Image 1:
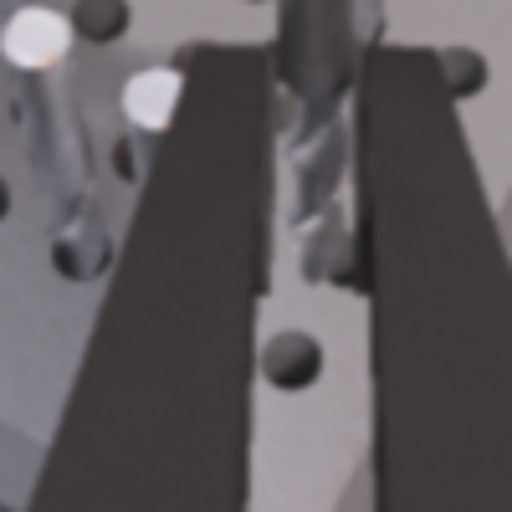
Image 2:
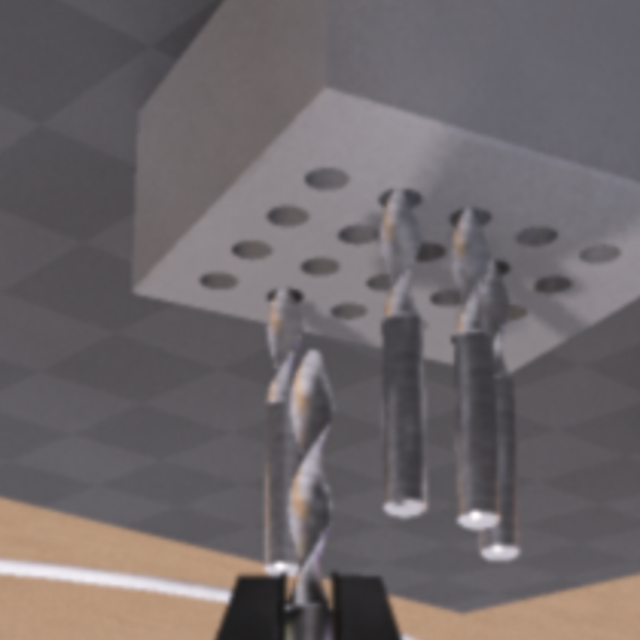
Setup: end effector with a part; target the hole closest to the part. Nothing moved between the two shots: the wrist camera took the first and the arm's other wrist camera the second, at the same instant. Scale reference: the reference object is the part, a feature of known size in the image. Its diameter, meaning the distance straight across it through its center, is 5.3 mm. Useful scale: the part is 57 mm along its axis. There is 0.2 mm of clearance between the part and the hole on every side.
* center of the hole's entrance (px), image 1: (291, 360)
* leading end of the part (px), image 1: (310, 256)
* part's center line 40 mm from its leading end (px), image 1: (316, 6)
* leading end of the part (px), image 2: (312, 358)
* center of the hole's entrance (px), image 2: (327, 179)
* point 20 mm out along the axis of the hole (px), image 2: (327, 324)
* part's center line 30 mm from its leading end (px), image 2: (309, 597)
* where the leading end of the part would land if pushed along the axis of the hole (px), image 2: (313, 177)
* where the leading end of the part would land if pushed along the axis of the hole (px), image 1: (311, 364)

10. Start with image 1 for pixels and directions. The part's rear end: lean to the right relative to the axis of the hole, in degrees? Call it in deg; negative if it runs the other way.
1

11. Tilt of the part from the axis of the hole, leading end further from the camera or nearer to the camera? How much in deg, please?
nearer, 1°

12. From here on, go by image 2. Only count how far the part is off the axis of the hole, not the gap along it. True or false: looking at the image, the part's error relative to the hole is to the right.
False

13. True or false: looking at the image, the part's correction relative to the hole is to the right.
True
